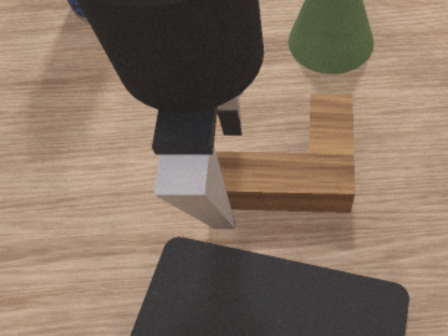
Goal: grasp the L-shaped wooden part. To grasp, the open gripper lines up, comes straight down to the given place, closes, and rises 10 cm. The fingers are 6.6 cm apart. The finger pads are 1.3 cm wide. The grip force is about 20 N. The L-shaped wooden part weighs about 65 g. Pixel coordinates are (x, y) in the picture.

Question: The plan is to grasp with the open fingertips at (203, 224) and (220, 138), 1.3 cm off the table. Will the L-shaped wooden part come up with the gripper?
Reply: Yes
